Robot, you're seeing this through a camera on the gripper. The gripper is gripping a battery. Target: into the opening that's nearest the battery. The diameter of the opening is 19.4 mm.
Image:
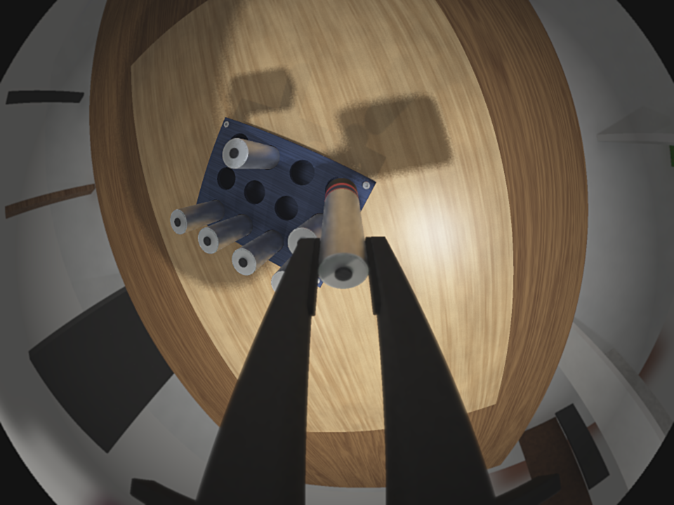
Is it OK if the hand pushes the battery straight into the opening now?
Not yet. Tilt the battery's back end 7 degrees left and 22 degrees up in the image, pivoting on its tip. Shift the battery 6.6 mm left and 0.8 mm down in the image. Then guide it straight in.
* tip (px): (341, 192)
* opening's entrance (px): (338, 190)
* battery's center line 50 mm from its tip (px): (342, 246)
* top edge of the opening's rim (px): (338, 176)
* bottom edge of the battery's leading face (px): (341, 205)
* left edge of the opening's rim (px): (324, 190)
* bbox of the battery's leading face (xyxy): [325, 177, 357, 205]
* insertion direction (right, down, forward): [0.14, -0.31, 0.94]
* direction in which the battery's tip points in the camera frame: [0.01, -0.65, 0.76]
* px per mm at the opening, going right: 1.4
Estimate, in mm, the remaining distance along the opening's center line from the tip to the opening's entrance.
Unclear from nearly end-on: about 19 to 37 mm. A look from the side would settle it.
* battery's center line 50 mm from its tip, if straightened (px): (325, 201)
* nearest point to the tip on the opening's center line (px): (330, 193)
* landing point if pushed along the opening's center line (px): (347, 189)
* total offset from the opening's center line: 6.7 mm
